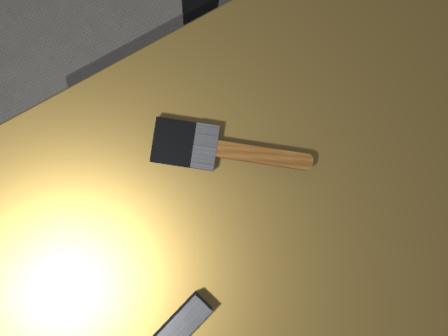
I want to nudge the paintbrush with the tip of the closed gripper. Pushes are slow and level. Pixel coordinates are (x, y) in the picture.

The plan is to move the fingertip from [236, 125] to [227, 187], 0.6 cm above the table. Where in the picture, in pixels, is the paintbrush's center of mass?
[215, 148]

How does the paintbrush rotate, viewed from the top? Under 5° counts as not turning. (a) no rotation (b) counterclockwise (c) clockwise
c
